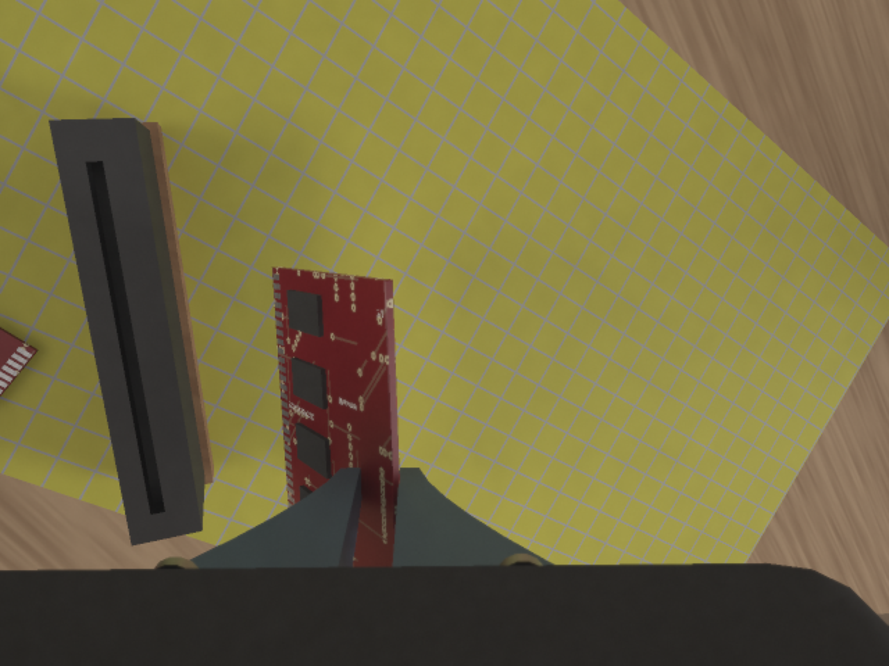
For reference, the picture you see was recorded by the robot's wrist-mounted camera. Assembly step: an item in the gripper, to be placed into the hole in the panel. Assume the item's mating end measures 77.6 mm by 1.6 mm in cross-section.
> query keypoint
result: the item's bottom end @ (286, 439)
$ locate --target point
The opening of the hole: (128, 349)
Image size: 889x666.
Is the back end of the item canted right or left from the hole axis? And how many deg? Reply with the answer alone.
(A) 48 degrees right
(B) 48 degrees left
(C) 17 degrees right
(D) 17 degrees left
C
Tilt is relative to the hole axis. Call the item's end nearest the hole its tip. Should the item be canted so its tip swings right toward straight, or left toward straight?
Right
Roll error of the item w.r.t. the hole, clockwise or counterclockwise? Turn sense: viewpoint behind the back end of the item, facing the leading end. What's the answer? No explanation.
clockwise
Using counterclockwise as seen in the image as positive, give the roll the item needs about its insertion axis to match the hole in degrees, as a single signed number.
4
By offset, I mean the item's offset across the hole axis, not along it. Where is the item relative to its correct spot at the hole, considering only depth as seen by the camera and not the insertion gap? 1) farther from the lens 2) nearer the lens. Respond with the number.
1
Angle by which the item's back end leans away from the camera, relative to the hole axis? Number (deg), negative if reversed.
-5
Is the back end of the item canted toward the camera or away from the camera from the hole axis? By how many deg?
toward, 5 degrees
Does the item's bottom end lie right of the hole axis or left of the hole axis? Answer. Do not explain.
right
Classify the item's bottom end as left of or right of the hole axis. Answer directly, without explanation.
right
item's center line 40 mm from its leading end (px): (376, 499)
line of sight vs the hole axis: 15 degrees
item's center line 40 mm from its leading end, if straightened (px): (310, 526)
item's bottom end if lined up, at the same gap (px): (121, 361)
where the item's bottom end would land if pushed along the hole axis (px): (282, 423)
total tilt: 18 degrees
